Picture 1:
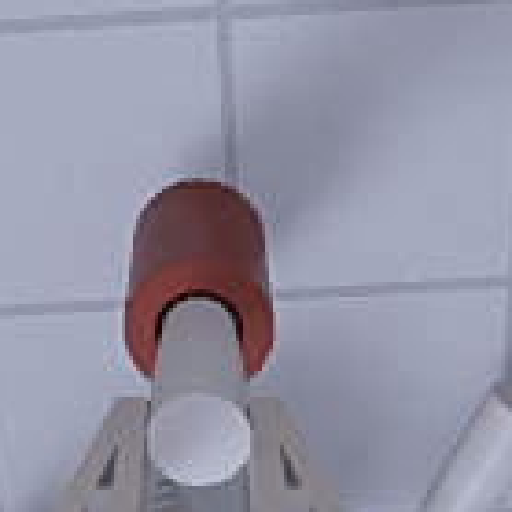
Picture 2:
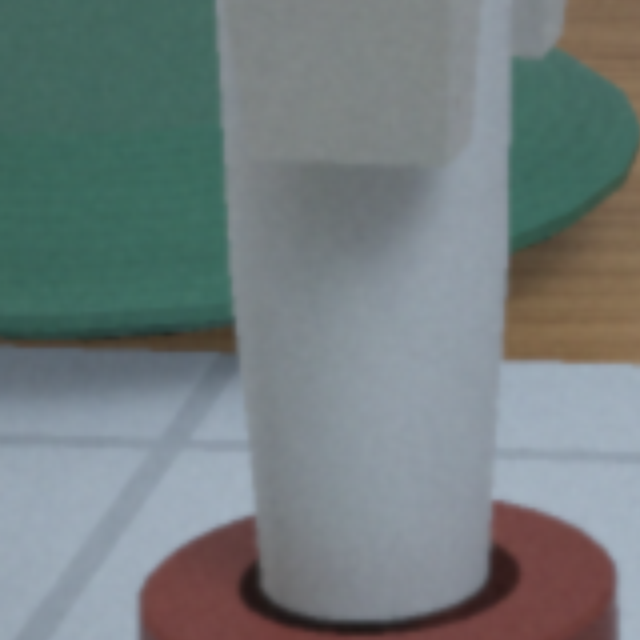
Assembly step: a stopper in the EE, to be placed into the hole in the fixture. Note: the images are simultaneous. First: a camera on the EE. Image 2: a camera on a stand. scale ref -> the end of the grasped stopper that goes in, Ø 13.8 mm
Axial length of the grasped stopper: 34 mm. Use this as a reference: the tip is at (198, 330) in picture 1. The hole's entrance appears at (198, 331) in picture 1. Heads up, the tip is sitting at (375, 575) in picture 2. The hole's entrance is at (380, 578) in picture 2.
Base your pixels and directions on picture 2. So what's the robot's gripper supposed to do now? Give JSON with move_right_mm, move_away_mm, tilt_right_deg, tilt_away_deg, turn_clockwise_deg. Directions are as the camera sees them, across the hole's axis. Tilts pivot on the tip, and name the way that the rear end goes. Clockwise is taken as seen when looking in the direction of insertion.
{"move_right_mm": 0.2, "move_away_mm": -0.1, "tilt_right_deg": 0, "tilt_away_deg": 0, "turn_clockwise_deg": 0}
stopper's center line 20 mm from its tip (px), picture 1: (198, 391)
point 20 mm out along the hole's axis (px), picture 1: (198, 392)
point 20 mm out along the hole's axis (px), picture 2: (372, 210)
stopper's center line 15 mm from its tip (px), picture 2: (370, 300)
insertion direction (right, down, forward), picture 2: [-0.03, 0.97, 0.22]
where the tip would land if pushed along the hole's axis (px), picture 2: (375, 578)
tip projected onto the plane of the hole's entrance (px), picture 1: (198, 330)
